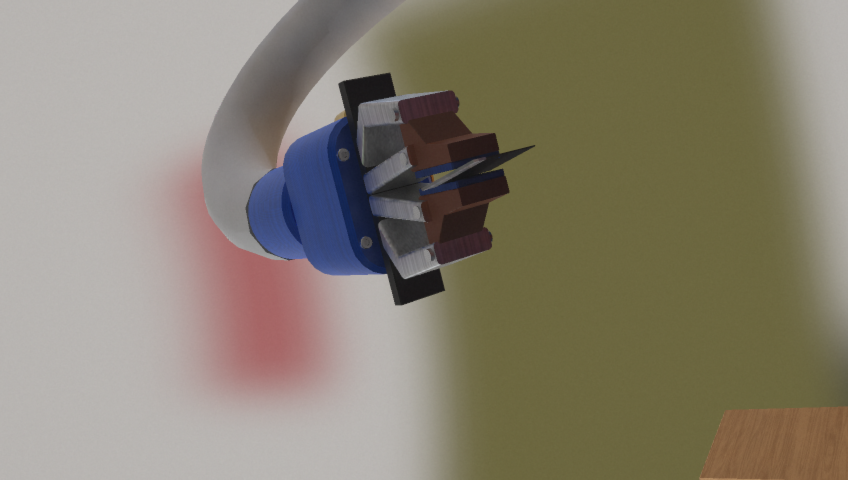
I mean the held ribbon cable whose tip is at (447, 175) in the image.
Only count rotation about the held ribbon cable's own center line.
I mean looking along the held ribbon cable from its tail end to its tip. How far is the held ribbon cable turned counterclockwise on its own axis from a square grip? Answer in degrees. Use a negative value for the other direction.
-14
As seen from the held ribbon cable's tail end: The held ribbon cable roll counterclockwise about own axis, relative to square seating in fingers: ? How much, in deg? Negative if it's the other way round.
-14
